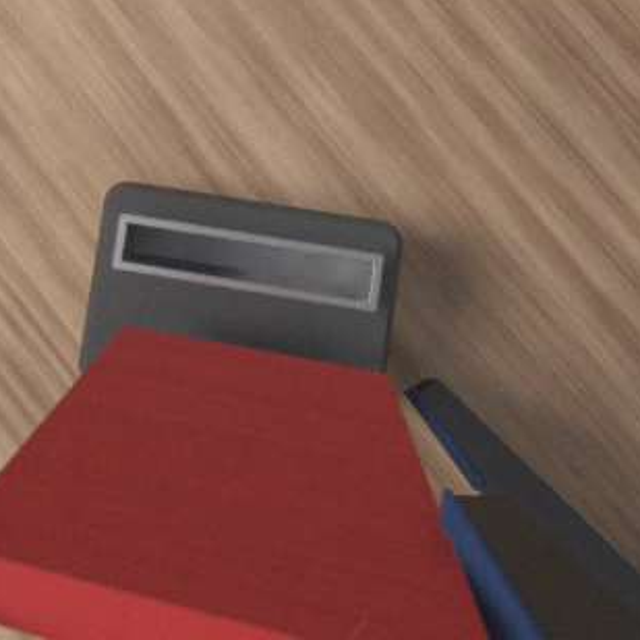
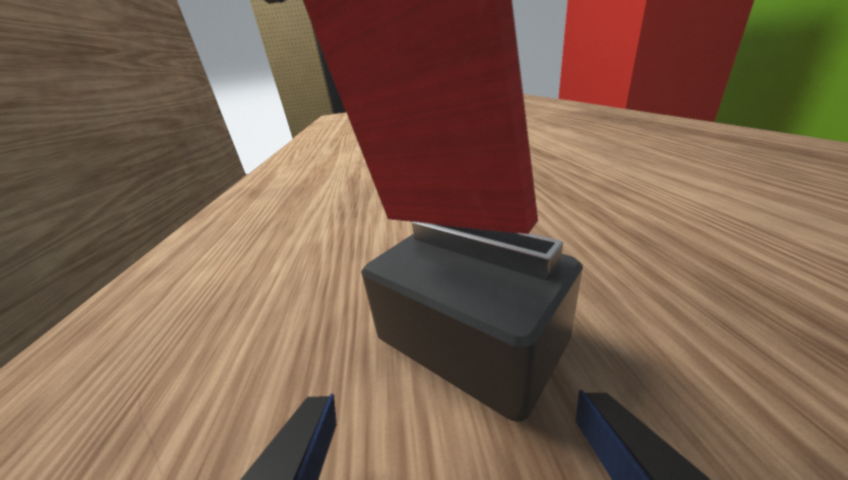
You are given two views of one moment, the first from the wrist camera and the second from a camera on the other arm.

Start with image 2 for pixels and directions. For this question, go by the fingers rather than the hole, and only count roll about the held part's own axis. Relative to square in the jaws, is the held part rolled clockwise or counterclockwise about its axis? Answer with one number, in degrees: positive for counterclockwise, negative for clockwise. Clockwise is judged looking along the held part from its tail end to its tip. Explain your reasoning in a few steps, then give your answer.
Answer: Across its tip, its midline runs from (393, 215) to (533, 228)
Square in the fingers, that would run from (388, 219) to (537, 221)
So it's rolled about 8° clockwise
So: -8
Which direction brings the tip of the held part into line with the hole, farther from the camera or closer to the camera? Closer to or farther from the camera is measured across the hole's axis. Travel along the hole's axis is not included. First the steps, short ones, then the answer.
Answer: Tip at (451, 220), hole at (478, 229)
Gap along the axis ≈ 12.7 mm
Pushed straight in, it lands at (454, 255)
Its miss has a component of 23.9 px closer to the camera
Scale that way ≈ 1.42 px/mm
Offset = 23.9 / 1.42 = 16.8 mm
So: farther
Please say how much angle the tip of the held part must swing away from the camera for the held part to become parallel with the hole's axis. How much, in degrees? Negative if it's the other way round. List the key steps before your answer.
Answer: If it were straight, the held part would be seen about 64° from end-on
It's seen about 63° from end-on
Its tail end leans 64 - 63 = 1° closer to the camera, so its tip points farther from the camera
So: -1
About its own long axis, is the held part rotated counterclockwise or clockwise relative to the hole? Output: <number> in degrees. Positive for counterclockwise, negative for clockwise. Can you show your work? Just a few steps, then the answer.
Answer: Across its tip, its midline runs from (393, 215) to (533, 228)
Matched to the hole, that would run from (395, 214) to (532, 229)
So it's rolled about 1° counterclockwise
So: +1
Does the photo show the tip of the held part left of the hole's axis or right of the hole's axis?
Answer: left
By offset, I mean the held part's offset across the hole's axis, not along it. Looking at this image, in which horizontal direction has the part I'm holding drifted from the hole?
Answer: To the left.
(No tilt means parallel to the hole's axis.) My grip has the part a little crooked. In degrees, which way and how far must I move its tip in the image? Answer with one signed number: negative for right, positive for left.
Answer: 10°
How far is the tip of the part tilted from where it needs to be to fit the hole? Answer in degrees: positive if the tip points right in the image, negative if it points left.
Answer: +10°
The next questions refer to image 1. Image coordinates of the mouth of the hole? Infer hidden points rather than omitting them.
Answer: (246, 261)
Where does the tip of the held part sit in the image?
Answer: (248, 364)
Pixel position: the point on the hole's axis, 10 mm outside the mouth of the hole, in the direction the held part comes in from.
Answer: (250, 265)
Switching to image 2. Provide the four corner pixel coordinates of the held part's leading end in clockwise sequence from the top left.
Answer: (387, 219), (399, 210), (538, 221), (528, 234)
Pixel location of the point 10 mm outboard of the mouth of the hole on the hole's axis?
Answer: (477, 205)
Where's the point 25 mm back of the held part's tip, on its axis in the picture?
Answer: (429, 141)
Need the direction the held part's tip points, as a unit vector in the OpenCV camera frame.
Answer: [0.29, 0.83, 0.49]
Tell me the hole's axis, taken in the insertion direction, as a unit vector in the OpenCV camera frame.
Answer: [0.11, 0.86, 0.49]
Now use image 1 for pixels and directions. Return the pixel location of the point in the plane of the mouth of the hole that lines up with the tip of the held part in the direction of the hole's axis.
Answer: (243, 351)
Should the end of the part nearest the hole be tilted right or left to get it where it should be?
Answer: left
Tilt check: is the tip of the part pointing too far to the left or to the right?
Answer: right
